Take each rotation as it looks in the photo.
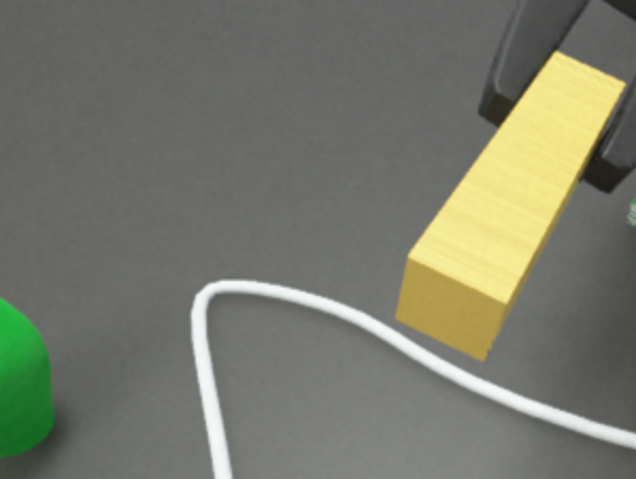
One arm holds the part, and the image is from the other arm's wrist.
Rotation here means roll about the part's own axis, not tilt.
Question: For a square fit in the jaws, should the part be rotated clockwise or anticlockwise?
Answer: Clockwise
